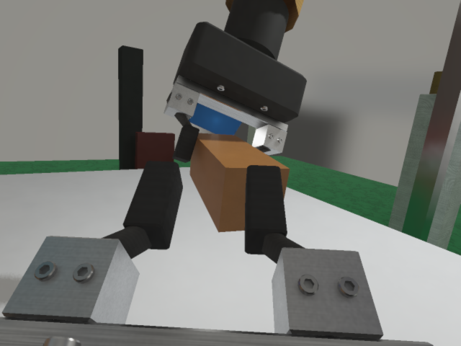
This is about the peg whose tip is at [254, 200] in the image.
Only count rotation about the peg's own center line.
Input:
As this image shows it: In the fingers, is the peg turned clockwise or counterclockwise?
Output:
counterclockwise

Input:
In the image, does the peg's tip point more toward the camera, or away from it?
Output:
toward

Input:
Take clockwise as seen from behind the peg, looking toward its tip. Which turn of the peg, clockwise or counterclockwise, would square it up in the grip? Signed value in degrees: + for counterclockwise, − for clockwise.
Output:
17

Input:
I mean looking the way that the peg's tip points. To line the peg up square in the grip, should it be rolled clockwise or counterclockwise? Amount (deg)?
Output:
17 degrees counterclockwise

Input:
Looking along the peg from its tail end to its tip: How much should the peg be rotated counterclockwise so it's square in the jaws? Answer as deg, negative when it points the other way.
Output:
17
